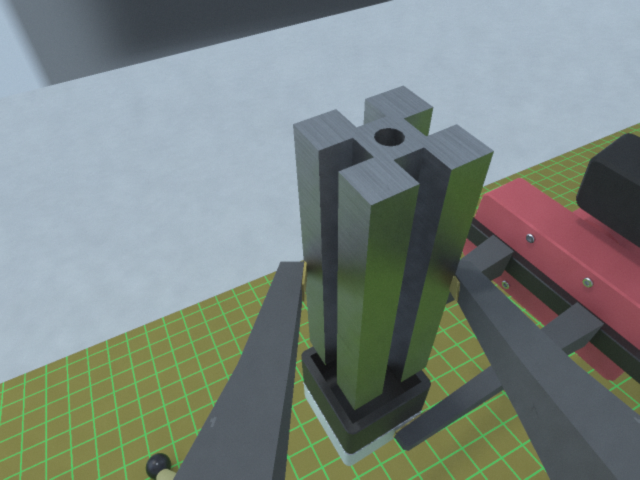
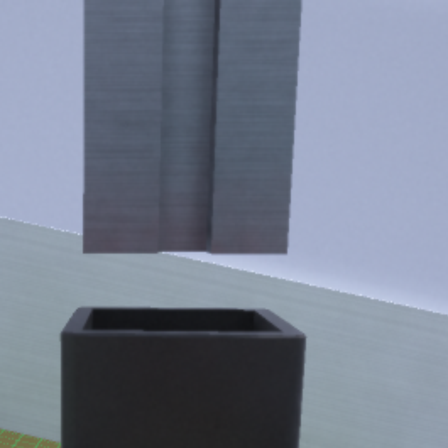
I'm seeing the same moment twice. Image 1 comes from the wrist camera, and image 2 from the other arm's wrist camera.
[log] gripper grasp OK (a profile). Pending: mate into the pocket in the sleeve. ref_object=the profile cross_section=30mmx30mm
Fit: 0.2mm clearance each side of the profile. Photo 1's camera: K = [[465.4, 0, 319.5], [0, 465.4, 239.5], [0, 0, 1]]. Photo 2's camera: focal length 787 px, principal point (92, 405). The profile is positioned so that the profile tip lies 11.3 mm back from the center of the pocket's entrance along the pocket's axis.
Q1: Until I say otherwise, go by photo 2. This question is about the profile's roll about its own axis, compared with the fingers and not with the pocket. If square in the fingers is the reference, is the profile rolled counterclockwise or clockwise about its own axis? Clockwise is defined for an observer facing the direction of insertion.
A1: Counterclockwise

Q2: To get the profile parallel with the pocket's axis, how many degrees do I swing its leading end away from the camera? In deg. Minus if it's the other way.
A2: 0.6

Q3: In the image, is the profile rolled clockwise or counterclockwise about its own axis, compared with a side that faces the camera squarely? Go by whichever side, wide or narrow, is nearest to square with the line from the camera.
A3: Counterclockwise
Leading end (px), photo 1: (366, 353)
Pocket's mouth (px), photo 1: (364, 368)
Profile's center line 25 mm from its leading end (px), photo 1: (370, 315)
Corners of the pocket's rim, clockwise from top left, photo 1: (309, 355), (374, 321), (421, 381), (352, 424)
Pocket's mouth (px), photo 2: (177, 319)
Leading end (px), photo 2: (179, 250)
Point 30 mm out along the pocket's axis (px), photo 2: (182, 132)
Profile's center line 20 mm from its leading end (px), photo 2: (182, 124)
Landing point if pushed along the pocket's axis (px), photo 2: (177, 319)
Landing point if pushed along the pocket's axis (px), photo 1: (364, 368)
